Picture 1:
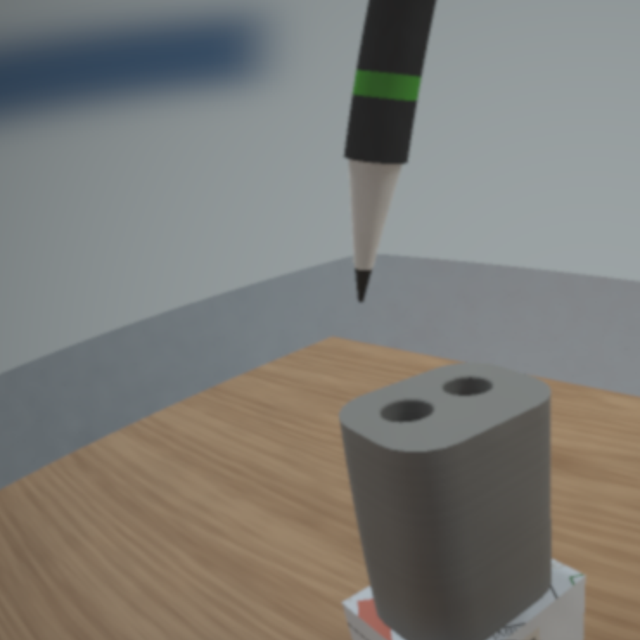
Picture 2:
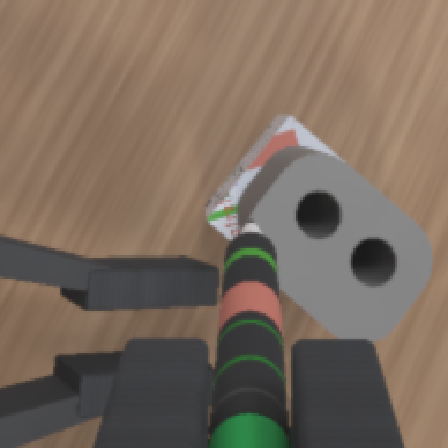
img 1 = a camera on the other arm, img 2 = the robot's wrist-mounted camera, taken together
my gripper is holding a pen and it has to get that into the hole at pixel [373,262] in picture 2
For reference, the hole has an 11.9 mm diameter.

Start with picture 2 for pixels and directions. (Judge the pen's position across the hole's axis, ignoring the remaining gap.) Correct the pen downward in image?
Yes

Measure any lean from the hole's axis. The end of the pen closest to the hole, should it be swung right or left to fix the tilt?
It should be swung left.

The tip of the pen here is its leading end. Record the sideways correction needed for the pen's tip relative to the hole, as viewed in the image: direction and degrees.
Left, 3°

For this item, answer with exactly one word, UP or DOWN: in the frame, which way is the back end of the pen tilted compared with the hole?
DOWN

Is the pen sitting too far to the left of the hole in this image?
Yes
